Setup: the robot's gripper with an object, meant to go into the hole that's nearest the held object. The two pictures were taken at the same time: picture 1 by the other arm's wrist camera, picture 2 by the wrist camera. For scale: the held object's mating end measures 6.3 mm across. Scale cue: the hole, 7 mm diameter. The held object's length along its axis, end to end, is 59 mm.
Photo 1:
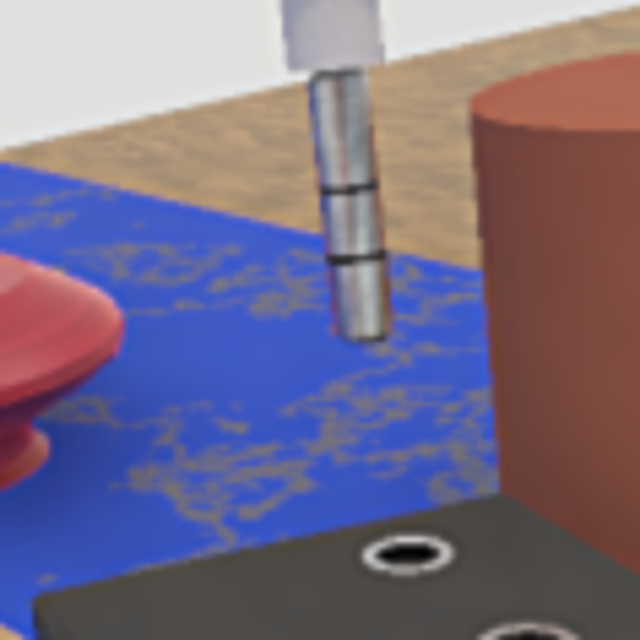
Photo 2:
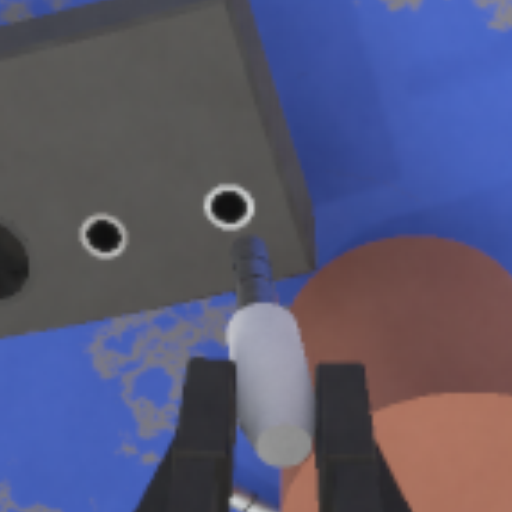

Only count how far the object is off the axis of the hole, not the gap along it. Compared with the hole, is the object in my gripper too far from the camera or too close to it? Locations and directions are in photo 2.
It's too close to the camera.

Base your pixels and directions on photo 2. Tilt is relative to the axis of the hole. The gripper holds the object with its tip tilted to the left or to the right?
The tip is tilted to the left.

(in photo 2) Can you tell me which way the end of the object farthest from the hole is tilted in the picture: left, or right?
Right

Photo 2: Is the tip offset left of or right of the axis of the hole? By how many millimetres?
right, 4.2 mm

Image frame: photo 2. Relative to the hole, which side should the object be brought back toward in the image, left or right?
Left
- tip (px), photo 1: x=365, y=340
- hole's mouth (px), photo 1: x=407, y=554
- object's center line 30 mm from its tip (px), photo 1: x=335, y=67
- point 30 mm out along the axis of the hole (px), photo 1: x=383, y=293
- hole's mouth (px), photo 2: x=229, y=207
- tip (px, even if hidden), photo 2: x=248, y=249
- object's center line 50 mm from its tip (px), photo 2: x=276, y=405
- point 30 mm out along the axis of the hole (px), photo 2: x=220, y=274
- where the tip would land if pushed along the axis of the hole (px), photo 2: x=252, y=199
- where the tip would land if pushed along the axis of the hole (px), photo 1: x=384, y=540

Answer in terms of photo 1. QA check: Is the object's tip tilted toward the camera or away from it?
The tip is tilted 6° toward the camera.
